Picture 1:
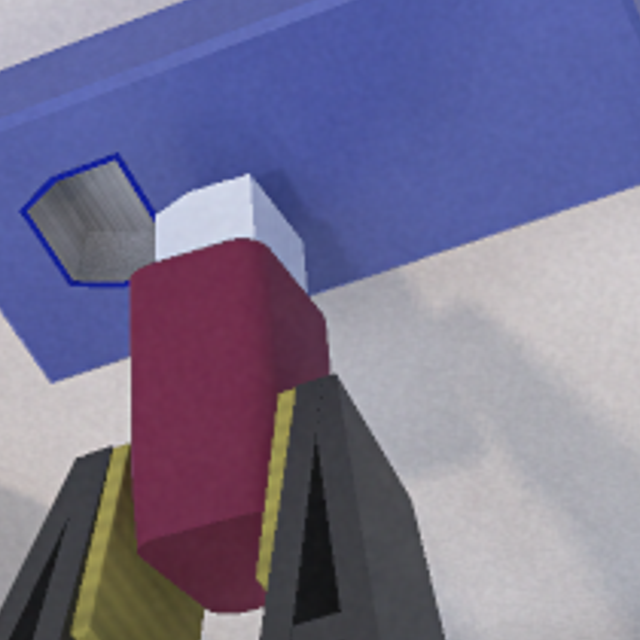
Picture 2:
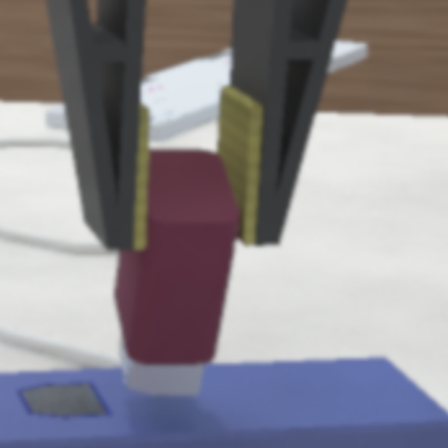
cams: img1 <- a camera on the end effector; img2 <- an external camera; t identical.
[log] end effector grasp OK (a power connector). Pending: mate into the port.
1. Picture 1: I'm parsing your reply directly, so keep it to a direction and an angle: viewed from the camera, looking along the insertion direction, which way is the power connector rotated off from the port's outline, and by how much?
clockwise 3.6°

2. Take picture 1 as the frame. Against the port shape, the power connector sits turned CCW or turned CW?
CW

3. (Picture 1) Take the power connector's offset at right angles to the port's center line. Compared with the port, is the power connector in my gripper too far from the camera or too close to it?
It's too close to the camera.

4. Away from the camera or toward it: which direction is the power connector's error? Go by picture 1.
Toward the camera.

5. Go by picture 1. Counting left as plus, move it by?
12 mm

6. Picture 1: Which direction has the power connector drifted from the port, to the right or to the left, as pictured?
It has drifted to the right.

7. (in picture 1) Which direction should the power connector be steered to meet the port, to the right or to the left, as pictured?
It should be steered to the left.

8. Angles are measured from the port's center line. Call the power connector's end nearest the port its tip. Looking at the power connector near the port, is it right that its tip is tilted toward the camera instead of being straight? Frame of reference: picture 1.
Yes

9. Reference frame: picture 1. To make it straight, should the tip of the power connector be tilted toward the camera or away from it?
The tip should be tilted 17.4° away from the camera.

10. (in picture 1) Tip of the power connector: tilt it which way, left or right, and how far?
12.4° to the right
